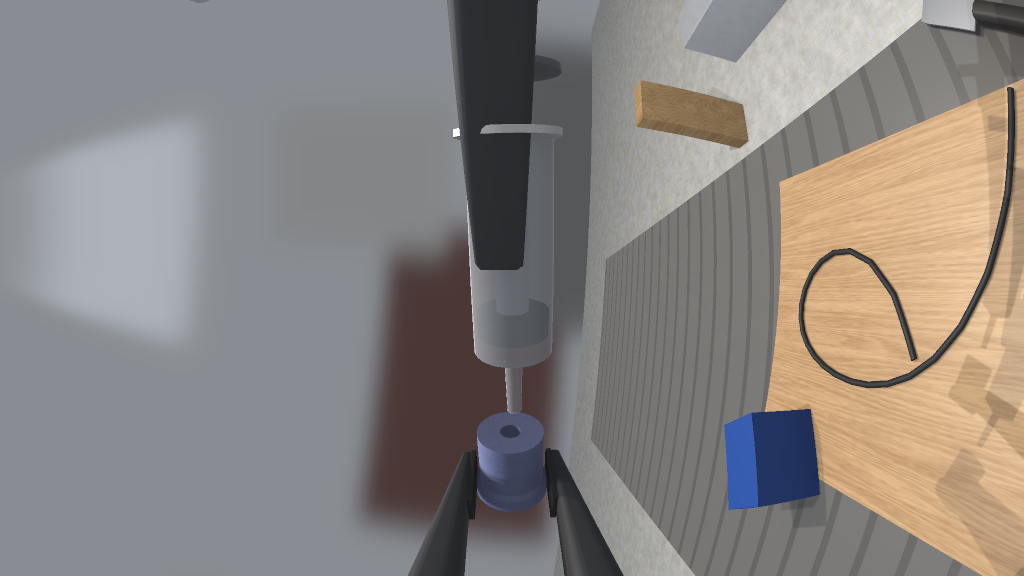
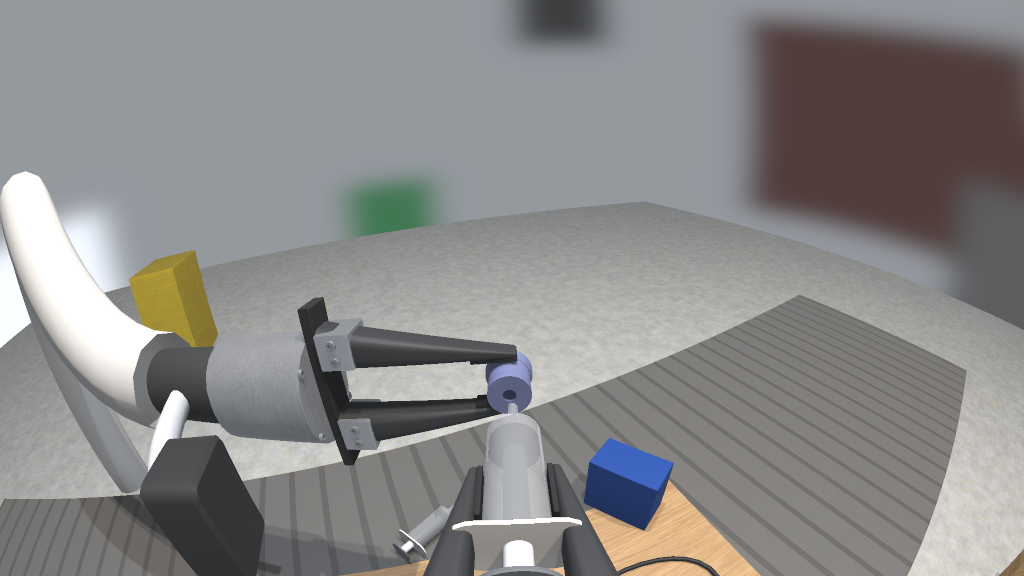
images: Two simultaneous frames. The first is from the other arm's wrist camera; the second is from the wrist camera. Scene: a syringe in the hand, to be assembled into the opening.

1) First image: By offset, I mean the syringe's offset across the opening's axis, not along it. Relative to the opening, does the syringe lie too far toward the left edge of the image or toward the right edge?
It lies too far toward the right edge.

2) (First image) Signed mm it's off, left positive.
-1.3 mm

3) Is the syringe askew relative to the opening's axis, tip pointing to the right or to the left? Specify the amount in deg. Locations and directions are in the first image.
0°

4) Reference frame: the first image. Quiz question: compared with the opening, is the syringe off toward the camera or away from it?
Away from it

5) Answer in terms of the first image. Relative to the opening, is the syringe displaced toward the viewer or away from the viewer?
Away from the viewer

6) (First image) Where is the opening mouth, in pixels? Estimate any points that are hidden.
(510,431)

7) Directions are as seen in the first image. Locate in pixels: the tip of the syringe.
(514,410)

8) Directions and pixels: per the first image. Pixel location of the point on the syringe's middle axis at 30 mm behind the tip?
(512,308)

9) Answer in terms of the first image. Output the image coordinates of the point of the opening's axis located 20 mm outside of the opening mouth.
(508,370)

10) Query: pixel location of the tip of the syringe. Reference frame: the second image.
(512,406)

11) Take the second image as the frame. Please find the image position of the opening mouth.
(509,395)

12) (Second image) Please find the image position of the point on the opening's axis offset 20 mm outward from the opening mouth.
(510,423)

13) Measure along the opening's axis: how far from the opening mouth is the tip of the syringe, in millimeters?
6.7 mm

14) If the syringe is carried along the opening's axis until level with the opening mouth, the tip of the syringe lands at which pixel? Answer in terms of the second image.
(512,398)

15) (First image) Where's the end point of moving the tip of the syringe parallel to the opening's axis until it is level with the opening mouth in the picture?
(514,428)

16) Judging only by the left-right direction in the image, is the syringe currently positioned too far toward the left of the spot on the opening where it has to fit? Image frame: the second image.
No
